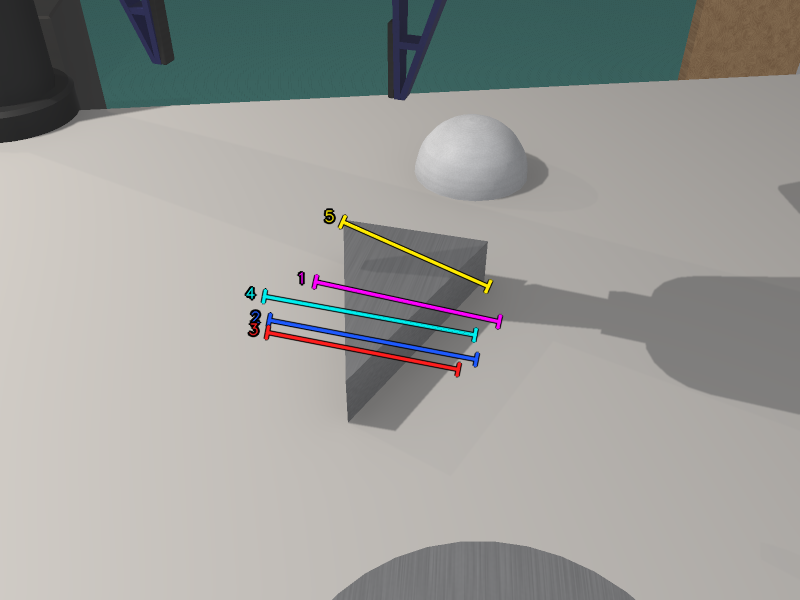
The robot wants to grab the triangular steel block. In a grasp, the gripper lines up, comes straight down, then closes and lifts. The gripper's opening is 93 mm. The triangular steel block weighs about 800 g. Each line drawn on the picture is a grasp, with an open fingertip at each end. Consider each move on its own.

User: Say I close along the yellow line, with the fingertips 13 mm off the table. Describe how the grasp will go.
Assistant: It slips out of the fingers as they lift.

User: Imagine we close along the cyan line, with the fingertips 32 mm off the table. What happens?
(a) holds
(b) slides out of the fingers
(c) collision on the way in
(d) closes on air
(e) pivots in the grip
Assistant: d

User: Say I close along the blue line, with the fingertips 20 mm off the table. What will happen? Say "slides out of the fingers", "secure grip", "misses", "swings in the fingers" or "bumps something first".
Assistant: swings in the fingers
